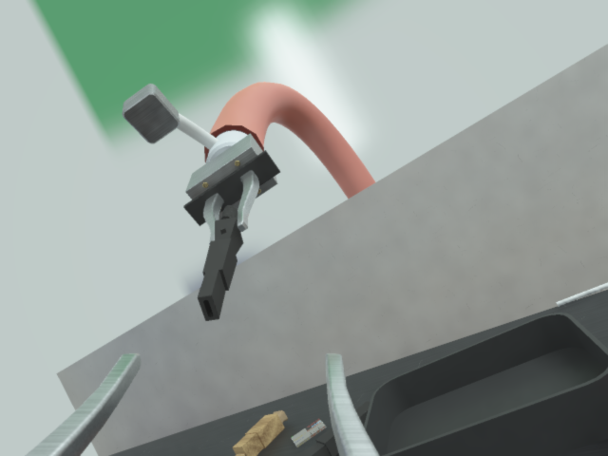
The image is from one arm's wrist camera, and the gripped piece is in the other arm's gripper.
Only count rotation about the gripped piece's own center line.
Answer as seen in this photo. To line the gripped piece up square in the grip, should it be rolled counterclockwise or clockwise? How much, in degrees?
23 degrees counterclockwise
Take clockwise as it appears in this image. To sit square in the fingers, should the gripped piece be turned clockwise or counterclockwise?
Counterclockwise
